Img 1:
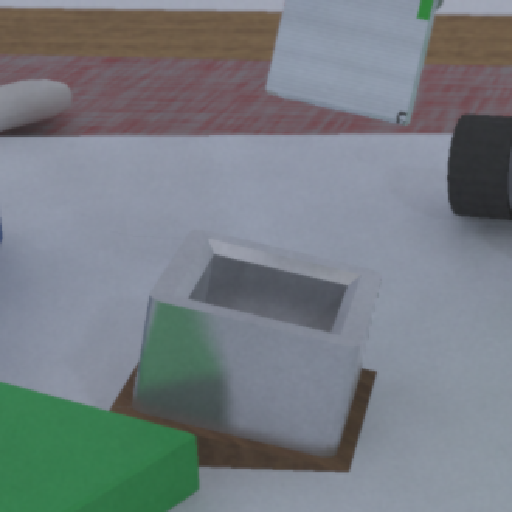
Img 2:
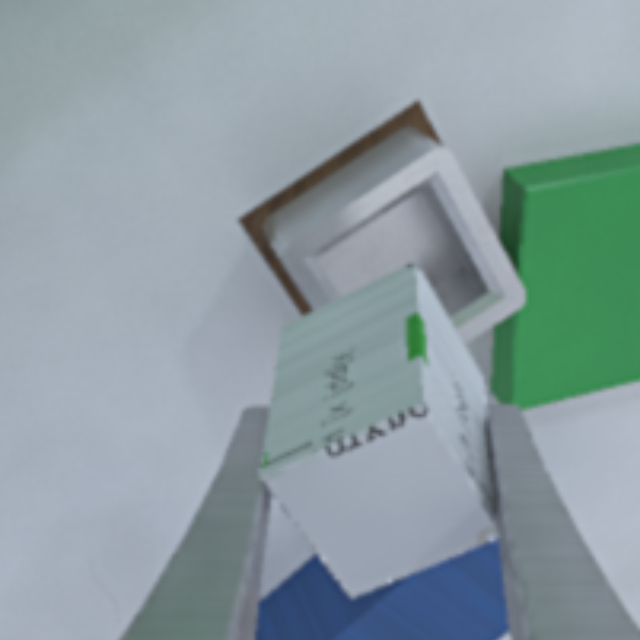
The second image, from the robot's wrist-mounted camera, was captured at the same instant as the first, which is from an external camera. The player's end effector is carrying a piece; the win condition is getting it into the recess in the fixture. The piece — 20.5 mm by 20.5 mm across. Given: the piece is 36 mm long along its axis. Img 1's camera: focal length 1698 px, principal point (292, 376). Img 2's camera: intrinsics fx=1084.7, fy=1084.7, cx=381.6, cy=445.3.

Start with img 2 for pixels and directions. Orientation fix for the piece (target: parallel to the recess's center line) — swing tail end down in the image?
no

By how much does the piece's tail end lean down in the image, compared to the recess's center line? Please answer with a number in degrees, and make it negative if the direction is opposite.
8

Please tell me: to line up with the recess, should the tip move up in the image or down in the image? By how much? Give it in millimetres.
up, 2 mm

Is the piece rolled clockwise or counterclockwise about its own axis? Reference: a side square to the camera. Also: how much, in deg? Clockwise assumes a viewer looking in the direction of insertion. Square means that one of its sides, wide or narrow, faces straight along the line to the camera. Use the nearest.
counterclockwise, 29°

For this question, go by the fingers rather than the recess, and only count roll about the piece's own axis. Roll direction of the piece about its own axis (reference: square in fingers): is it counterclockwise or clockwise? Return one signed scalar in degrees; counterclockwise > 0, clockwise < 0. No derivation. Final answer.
29

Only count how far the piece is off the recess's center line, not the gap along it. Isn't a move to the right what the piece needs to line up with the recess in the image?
Yes

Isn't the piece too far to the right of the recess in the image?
No

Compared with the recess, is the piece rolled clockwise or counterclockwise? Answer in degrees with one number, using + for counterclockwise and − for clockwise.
0

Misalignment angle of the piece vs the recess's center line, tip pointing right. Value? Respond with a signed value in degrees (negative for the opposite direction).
14

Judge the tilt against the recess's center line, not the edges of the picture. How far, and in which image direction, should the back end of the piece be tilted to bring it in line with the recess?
14° to the right
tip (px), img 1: (339, 110)
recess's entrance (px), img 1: (271, 284)
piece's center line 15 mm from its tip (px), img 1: (362, 9)
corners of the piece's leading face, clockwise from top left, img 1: (268, 93), (400, 123), (405, 125), (282, 97)
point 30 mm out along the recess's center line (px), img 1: (308, 93)
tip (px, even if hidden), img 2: (384, 350)
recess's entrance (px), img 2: (408, 278)
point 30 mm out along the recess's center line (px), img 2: (468, 344)
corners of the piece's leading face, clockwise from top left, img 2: (287, 326), (413, 263), (478, 374), (358, 429)
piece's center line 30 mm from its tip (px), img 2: (385, 479)
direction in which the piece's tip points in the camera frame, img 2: [0.00, -0.57, 0.82]
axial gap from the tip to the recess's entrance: 26 mm
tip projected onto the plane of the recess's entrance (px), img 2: (343, 293)
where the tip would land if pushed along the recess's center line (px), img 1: (307, 267)

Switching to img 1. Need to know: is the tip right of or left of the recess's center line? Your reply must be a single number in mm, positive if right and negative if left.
5

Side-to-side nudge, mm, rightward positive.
-5 mm
